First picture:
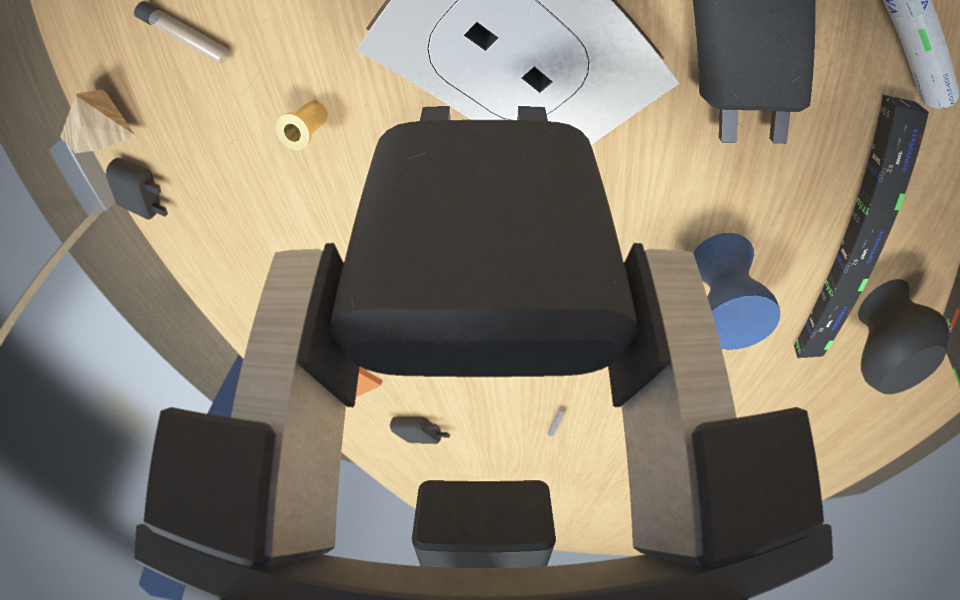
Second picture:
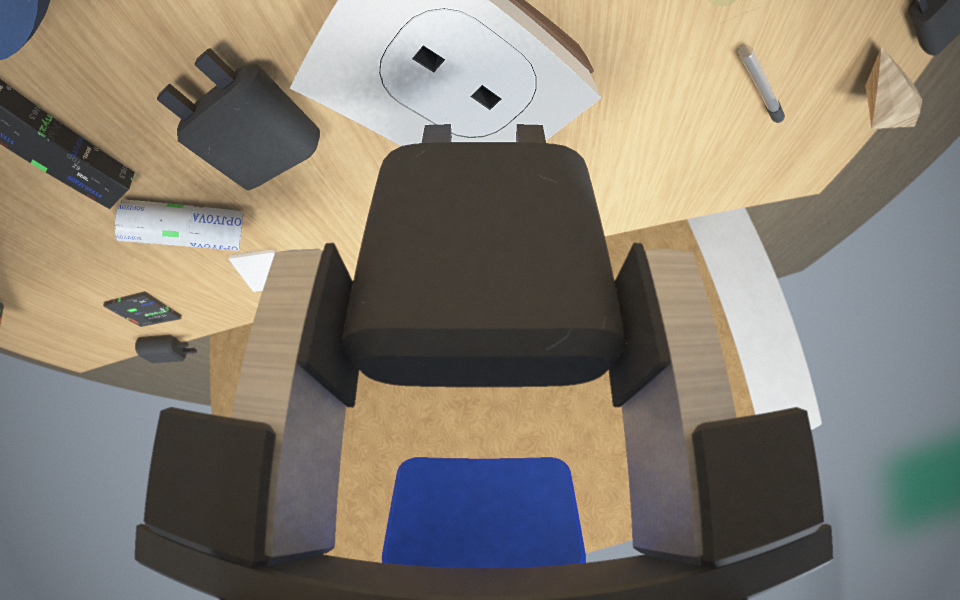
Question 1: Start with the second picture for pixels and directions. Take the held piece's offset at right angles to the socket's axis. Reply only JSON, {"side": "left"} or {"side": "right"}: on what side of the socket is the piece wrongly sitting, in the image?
{"side": "right"}
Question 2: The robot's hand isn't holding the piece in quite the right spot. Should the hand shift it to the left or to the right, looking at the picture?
It should shift it to the left.
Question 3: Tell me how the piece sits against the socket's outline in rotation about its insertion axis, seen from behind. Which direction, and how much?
Counterclockwise, 40.3 degrees
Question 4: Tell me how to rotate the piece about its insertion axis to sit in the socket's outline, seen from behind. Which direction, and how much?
Clockwise, 40.3 degrees
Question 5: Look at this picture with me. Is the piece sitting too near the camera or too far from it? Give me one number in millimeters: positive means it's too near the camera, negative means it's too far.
+1.4 mm
